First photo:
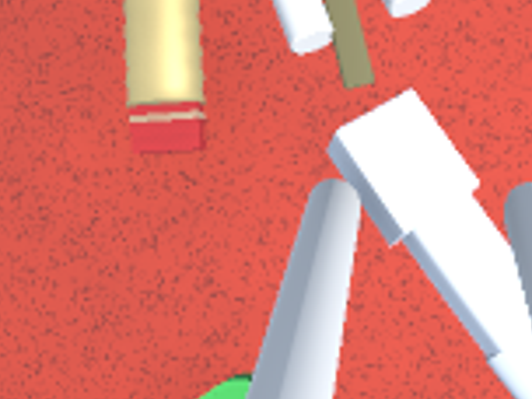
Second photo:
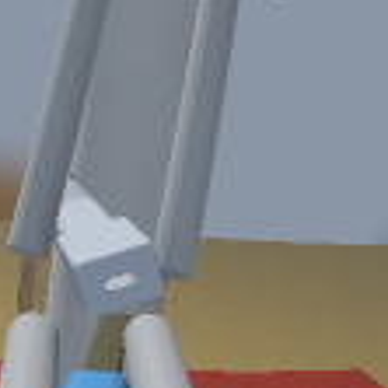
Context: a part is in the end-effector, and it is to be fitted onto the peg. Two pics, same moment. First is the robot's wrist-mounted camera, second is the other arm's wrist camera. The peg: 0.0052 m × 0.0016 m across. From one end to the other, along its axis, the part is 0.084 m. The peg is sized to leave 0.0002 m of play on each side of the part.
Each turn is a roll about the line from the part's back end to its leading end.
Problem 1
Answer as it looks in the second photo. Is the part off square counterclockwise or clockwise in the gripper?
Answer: Counterclockwise
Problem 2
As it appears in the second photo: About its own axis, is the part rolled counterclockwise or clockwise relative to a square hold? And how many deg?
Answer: Counterclockwise, 16°
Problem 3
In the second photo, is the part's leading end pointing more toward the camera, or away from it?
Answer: Toward
